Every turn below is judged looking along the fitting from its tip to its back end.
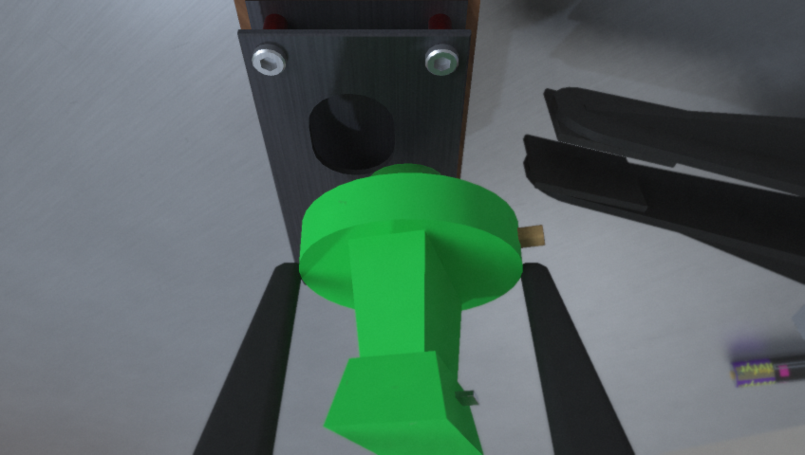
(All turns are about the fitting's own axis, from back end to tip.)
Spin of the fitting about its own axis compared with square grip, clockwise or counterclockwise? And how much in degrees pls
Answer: clockwise, 14.8 degrees
